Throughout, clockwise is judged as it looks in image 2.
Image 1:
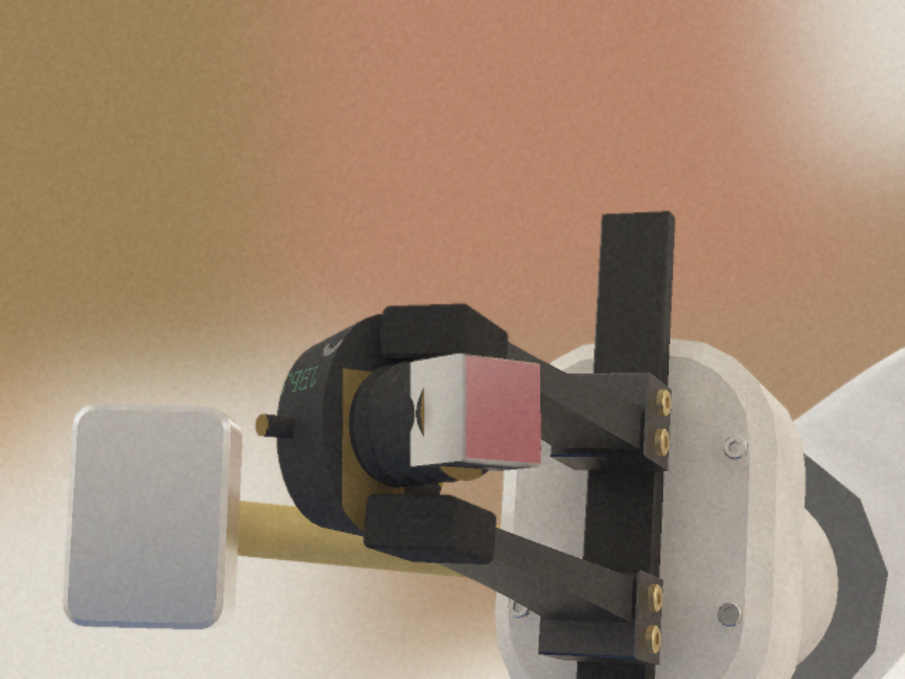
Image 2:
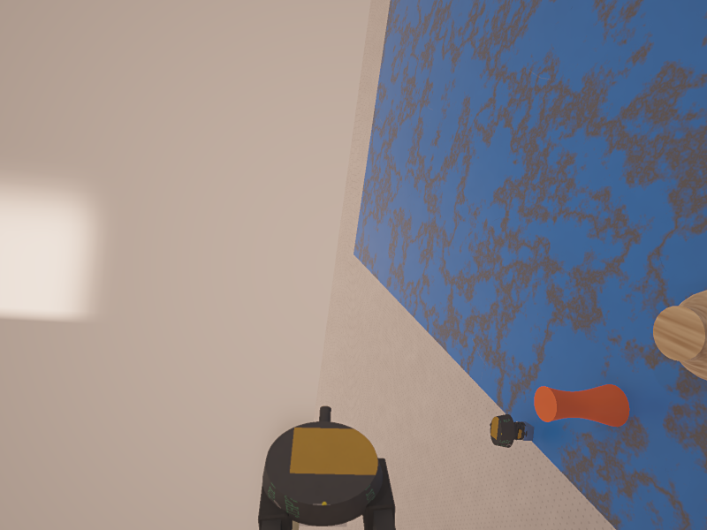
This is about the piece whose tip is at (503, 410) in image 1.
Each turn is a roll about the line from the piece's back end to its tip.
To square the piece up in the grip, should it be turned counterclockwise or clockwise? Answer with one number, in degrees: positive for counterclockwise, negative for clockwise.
6
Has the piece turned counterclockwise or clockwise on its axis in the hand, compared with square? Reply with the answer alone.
clockwise
